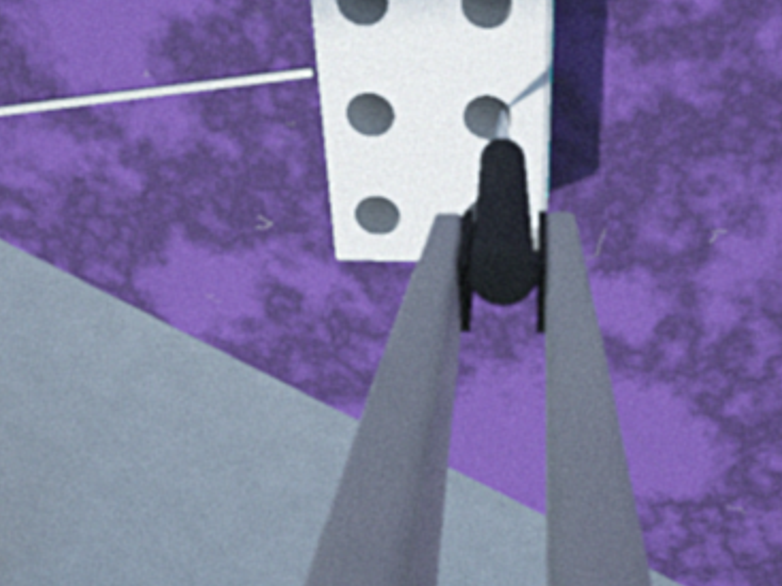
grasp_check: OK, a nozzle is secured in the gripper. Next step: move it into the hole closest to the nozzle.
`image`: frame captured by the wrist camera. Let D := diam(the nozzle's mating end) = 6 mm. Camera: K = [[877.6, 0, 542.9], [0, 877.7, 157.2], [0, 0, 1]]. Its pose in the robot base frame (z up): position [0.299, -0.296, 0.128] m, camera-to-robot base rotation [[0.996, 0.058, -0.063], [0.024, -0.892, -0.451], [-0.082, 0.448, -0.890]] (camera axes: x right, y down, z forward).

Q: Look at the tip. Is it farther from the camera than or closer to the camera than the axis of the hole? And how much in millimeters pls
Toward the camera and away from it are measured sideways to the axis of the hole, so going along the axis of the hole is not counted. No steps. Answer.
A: 3 mm closer
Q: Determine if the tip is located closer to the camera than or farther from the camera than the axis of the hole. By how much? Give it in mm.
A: 3 mm closer
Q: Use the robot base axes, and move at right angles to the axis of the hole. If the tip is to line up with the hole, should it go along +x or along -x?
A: -x
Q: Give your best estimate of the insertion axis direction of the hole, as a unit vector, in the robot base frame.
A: [-0.08, 0.00, -1.00]
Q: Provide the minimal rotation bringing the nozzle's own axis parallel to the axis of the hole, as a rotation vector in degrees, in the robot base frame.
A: [10, -3, -1]
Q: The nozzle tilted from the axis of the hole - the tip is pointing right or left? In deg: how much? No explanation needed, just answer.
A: 1.4 degrees left
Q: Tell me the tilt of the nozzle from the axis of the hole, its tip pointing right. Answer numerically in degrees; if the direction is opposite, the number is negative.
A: -1.4
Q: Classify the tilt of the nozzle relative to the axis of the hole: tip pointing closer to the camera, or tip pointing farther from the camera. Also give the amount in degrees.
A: 10.0 degrees farther
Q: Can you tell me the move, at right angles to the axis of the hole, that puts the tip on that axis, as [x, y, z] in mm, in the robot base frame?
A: [-4.0, -2.2, 0.3]
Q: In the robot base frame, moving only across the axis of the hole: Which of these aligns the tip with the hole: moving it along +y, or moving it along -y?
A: -y
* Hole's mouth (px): (487, 117)
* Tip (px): (502, 112)
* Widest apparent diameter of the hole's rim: 51 px
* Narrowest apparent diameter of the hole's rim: 46 px
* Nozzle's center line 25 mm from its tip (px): (502, 138)
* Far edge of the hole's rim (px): (484, 140)
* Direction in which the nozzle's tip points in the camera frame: [-0.05, -0.29, 0.95]
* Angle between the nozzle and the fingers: 17.5 degrees
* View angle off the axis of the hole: 24.5 degrees
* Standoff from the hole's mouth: 1 mm
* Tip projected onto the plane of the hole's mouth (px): (502, 110)
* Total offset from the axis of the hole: 5 mm
